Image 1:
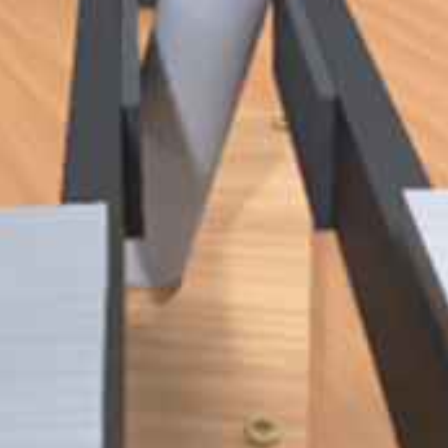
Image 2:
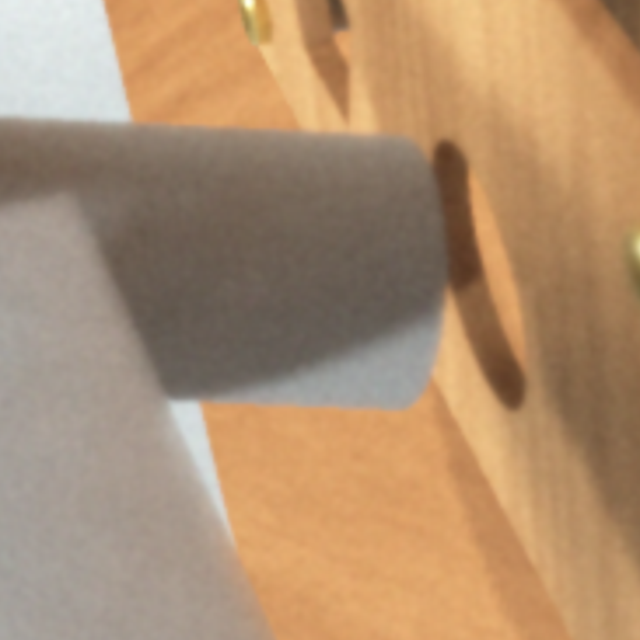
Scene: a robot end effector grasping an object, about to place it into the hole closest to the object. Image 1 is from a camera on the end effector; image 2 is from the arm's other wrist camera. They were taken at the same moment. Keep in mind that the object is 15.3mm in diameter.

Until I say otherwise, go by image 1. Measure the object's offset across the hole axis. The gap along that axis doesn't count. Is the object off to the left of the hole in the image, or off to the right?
It's off to the right.

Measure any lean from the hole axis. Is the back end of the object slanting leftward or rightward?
It slants rightward.

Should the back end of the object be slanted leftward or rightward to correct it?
It should be slanted leftward.

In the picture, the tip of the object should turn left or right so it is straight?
right
